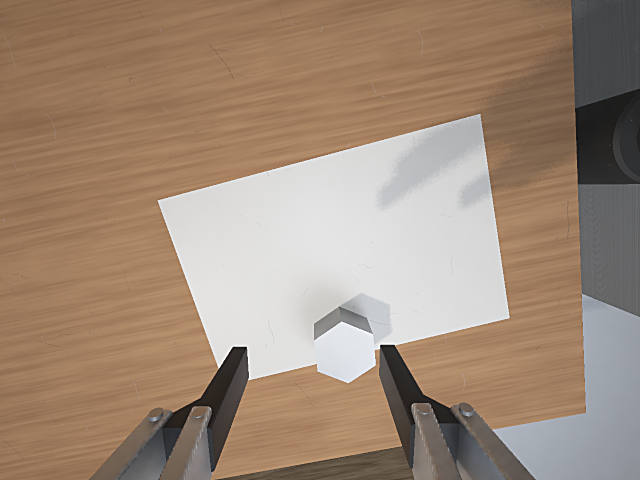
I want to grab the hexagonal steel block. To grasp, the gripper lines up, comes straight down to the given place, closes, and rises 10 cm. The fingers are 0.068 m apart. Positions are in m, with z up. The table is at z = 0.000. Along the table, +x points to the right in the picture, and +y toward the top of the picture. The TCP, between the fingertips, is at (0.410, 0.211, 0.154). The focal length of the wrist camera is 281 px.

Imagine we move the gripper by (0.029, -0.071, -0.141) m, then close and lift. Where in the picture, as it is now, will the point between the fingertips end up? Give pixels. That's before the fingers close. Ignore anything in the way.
(343, 341)

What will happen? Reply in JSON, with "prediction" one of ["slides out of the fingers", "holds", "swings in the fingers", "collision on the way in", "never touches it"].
{"prediction": "holds"}

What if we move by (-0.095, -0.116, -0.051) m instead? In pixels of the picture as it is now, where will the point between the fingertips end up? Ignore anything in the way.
(192, 456)

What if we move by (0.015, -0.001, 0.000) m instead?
(342, 363)

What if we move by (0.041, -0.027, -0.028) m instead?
(379, 373)

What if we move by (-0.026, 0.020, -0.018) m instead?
(267, 310)
